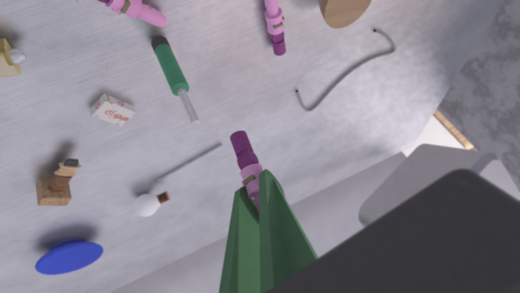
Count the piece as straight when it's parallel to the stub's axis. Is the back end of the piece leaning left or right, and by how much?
Left, 6°
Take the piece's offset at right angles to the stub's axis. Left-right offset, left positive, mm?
-19.4 mm
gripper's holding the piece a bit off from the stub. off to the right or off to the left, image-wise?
to the right
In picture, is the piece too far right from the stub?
Yes
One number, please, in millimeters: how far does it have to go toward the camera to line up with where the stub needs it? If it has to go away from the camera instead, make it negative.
+15.0 mm
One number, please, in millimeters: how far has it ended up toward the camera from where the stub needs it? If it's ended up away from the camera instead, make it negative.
-15.0 mm
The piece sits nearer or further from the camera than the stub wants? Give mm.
Further, 15.0 mm.
